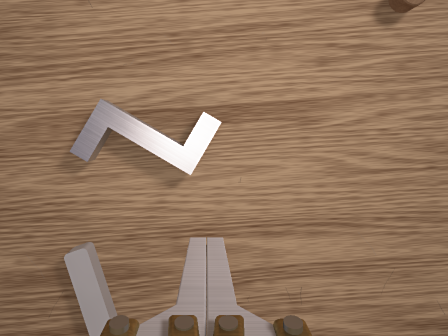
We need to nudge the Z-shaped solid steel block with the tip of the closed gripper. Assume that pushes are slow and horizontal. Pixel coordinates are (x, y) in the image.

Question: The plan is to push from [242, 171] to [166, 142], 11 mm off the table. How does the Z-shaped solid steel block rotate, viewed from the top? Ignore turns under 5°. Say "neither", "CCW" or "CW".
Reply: neither
